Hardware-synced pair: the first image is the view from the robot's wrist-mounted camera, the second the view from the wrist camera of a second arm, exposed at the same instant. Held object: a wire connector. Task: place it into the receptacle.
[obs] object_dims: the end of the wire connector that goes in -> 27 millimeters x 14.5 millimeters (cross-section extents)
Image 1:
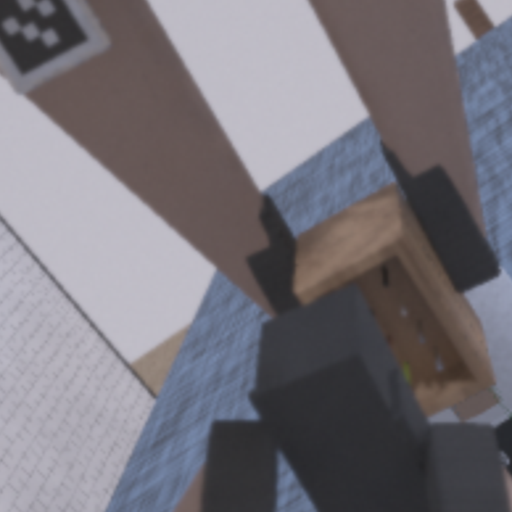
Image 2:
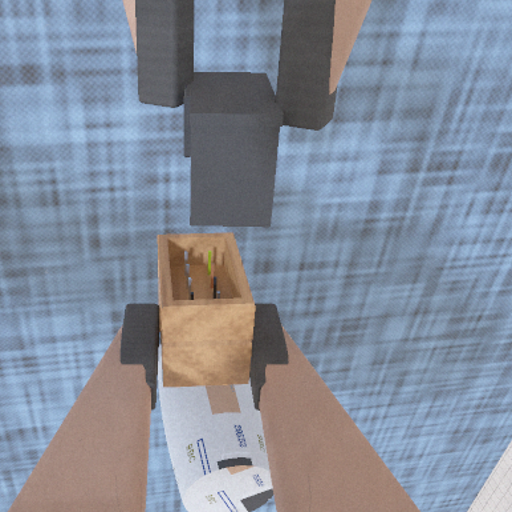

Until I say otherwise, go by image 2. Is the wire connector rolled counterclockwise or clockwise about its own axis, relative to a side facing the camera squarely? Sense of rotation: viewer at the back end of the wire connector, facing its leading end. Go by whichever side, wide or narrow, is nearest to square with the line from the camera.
Counterclockwise

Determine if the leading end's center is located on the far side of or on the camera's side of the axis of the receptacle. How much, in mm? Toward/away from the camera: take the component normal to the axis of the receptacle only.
Camera's side, 9 mm

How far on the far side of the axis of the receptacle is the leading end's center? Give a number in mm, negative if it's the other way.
-9

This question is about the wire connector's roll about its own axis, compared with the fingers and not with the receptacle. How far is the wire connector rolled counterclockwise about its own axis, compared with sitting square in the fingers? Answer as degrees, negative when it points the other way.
27

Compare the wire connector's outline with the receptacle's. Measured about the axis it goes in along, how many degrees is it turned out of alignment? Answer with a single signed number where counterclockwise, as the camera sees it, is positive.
-5 degrees

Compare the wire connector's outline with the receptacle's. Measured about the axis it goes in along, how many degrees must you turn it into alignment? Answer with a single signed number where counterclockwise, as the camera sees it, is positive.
+5 degrees

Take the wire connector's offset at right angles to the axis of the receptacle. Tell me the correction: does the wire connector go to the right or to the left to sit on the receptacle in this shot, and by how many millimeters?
To the left, 5 millimeters
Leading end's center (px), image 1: (349, 377)
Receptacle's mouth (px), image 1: (398, 340)
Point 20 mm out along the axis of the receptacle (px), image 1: (405, 406)
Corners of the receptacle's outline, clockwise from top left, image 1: (315, 297), (396, 254), (477, 381), (399, 419)
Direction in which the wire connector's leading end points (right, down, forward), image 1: [-0.02, -0.47, 0.88]
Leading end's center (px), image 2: (227, 195)
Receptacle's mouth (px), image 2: (201, 265)
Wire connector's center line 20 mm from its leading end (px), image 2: (232, 95)
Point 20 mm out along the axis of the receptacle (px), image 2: (203, 187)
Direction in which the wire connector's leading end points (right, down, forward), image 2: [0.00, 0.86, 0.51]
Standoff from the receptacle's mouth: 22 mm
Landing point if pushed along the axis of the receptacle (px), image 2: (222, 289)
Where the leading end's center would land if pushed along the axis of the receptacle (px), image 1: (347, 304)

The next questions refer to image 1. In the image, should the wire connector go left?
No

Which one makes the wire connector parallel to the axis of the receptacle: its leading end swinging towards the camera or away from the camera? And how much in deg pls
0°
